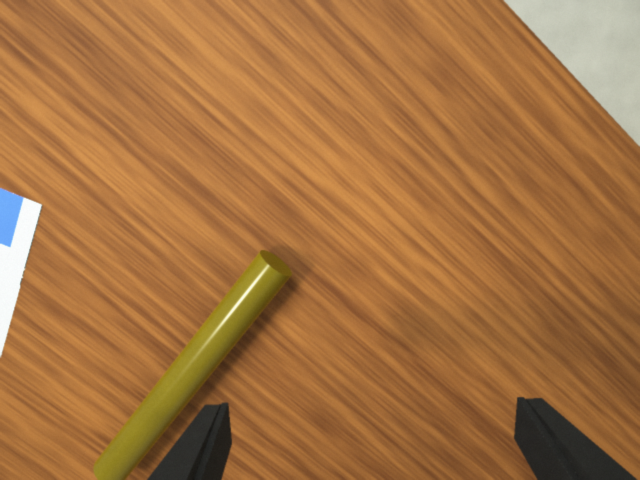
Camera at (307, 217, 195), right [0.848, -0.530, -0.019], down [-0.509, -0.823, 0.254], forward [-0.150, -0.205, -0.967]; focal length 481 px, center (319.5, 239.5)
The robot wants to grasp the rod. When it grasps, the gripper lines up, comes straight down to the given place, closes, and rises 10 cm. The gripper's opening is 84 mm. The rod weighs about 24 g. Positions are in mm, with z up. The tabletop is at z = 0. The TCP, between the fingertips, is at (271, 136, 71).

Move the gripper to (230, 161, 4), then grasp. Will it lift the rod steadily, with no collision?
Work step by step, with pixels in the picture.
Open fingertips: (150, 328) and (344, 323)
Their height above the table: 4 mm
Way in: clear.
The fingers overlap it by 12 mm from their tips.
Width at the pads: 34 mm
Once gripped, the pads press on it head-on.
Weight: about 24 g
Center of mass: (187, 373), 26 mm horizontally from the middle of where it's gripped
The pads can hold that.
Answer: Yes
